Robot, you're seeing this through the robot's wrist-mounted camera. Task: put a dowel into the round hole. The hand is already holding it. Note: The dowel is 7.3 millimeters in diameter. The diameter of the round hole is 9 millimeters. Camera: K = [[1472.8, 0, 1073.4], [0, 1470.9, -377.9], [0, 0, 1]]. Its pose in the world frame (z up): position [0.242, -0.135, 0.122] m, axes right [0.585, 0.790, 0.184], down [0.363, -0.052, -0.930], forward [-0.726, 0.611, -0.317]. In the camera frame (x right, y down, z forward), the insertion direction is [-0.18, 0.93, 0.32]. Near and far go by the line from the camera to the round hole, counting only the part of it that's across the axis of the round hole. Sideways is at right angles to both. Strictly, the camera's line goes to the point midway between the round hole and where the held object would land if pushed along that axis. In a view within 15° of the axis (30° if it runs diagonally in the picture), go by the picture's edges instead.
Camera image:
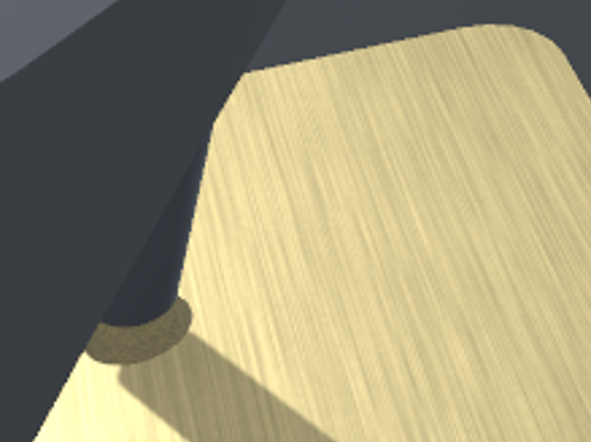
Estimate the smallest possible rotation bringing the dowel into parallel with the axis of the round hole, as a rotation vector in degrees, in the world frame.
[8, -5, 0]
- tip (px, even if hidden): [132, 301]
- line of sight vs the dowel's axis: 43 degrees
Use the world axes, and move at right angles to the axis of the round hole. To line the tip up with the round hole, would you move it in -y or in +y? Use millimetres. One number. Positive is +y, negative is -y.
0.5
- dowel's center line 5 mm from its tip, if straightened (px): [131, 259]
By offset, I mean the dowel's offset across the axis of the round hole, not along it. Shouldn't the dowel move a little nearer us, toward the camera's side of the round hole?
No
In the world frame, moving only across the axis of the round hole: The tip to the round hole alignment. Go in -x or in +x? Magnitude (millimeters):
-x, 0.6 mm
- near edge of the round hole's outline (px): [138, 362]
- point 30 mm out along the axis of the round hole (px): [132, 67]
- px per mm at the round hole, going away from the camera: 7.7
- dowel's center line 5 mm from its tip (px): [140, 260]
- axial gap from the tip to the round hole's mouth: 4.0 mm
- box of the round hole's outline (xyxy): [81, 291, 192, 365]
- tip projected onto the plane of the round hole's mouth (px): [132, 334]
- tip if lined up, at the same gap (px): [137, 294]
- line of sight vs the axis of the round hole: 46 degrees
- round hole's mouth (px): [138, 327]
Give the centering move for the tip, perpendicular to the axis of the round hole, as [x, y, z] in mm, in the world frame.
[-0.6, 0.5, 0.0]
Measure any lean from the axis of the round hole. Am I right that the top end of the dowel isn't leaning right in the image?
No
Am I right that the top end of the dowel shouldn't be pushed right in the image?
Yes
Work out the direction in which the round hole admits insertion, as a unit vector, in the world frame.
[0.00, 0.00, -1.00]
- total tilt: 9 degrees
